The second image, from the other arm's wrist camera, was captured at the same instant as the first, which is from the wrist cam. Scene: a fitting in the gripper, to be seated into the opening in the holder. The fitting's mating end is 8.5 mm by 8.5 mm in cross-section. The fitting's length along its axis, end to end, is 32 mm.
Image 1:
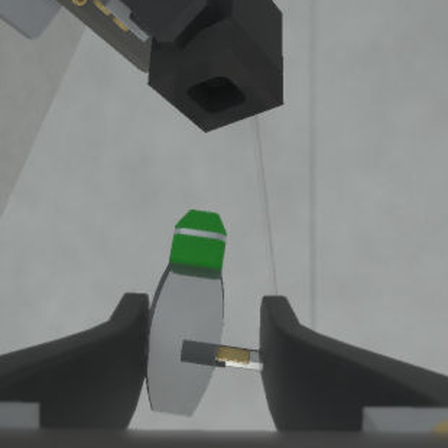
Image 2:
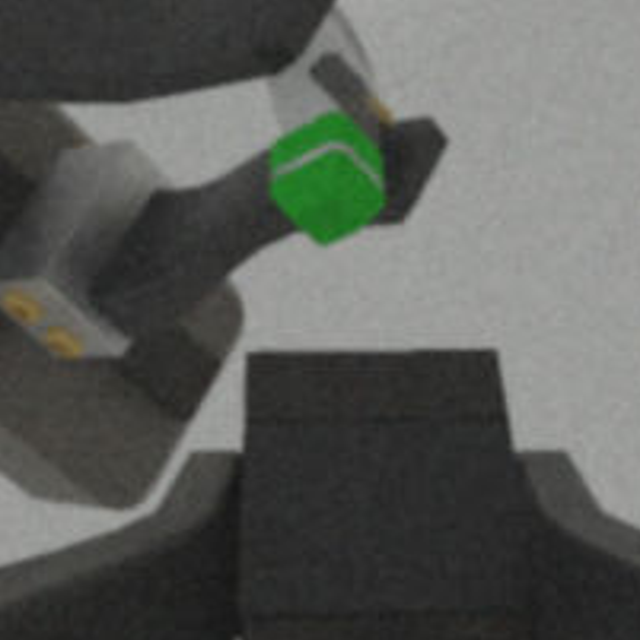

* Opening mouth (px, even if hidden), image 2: (367, 432)
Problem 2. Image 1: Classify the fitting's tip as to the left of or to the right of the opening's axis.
Left
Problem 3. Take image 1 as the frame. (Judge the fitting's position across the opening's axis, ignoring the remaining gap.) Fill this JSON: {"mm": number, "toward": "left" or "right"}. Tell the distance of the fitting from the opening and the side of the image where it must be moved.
{"mm": 1.4, "toward": "right"}
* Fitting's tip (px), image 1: (204, 216)
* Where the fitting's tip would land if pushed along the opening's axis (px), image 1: (209, 89)
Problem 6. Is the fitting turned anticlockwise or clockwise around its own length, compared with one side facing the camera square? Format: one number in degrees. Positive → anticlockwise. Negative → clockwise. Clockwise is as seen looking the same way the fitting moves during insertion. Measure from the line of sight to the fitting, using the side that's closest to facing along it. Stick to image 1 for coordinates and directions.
+4
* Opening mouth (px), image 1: (216, 96)
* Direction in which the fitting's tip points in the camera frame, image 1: [0.14, -0.92, 0.36]
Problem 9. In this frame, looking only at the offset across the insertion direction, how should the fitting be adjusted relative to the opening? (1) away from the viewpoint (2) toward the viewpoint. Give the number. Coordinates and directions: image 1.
1
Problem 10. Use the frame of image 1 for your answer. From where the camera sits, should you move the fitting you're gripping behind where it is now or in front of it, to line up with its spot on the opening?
Behind
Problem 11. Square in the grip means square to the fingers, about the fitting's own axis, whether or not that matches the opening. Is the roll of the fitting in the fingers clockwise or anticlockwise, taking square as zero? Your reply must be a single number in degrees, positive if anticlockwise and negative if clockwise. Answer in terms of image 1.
0
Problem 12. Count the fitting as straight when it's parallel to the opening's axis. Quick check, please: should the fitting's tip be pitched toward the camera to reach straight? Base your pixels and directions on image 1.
No
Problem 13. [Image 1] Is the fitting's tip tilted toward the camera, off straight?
Yes.
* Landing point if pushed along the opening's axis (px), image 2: (338, 432)
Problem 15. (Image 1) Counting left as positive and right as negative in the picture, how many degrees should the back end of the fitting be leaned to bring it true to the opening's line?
-6°
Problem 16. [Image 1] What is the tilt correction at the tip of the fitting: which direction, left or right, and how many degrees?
Left, 6°
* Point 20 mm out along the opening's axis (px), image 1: (213, 188)
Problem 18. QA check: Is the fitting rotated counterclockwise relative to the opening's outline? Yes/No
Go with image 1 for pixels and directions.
No
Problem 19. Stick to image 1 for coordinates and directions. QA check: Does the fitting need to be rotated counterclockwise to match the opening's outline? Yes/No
Yes
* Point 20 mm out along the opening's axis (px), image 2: (357, 268)
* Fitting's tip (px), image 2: (329, 222)
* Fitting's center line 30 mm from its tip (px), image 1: (174, 397)
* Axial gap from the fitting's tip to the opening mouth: 26.5 mm
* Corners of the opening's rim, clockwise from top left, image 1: (182, 91), (223, 74), (250, 101), (210, 116)
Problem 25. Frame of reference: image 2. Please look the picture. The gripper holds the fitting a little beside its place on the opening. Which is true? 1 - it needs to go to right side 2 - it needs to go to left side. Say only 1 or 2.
1
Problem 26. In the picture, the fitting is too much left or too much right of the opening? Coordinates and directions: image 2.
Too much left
